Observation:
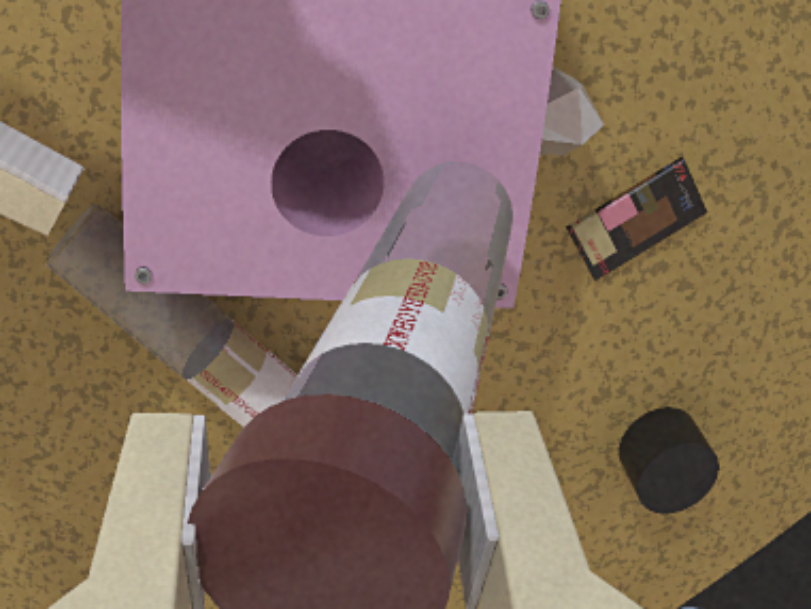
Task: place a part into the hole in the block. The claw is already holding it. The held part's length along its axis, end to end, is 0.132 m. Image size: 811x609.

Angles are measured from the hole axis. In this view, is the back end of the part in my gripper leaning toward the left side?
Yes
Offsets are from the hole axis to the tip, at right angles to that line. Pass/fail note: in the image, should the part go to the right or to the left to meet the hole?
To the left
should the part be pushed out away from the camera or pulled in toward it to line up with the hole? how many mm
pulled in toward the camera, 11.2 mm
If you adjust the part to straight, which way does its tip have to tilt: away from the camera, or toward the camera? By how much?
Toward the camera, 7 degrees
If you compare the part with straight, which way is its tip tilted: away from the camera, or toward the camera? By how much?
Away from the camera, 7 degrees
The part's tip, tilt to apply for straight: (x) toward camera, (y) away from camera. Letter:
x
